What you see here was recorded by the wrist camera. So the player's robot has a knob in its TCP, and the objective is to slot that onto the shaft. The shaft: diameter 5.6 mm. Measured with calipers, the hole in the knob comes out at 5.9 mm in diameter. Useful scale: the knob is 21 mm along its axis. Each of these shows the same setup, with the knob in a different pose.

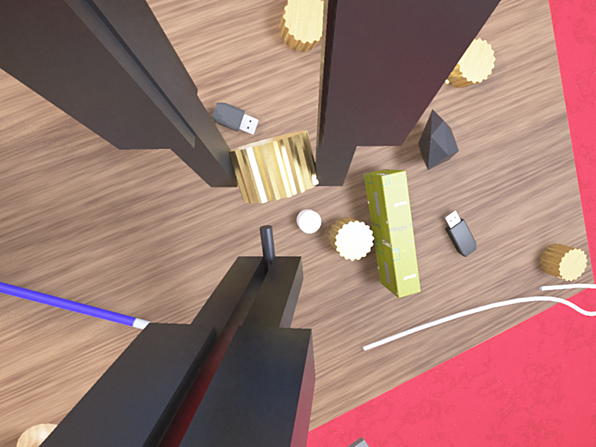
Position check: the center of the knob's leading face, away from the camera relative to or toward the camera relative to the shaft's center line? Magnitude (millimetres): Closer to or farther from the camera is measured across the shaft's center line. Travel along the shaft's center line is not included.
away, 3.7 mm

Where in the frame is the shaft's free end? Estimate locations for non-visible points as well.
(265, 227)

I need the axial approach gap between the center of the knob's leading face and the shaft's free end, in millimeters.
15.0 mm

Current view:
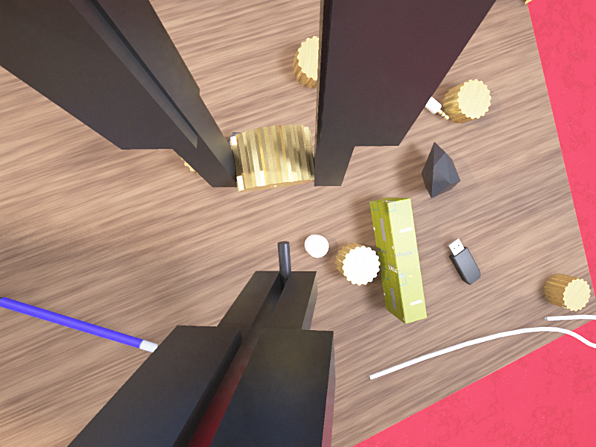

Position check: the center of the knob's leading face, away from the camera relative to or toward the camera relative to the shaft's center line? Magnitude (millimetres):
toward, 4.7 mm

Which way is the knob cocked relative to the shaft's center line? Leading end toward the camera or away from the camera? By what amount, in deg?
toward, 9 degrees

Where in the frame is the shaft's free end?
(283, 242)

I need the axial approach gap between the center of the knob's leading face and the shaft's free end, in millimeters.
26.9 mm

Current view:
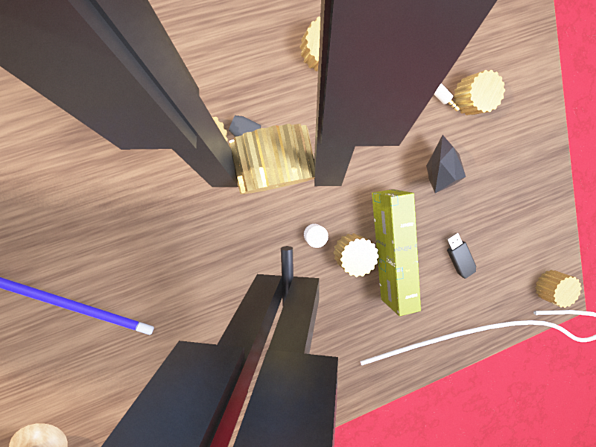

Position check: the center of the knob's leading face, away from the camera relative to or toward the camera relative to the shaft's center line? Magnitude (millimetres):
away, 1.9 mm

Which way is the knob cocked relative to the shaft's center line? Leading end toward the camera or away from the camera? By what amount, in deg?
toward, 14 degrees

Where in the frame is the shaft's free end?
(286, 248)

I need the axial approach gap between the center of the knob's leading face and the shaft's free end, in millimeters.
28.2 mm
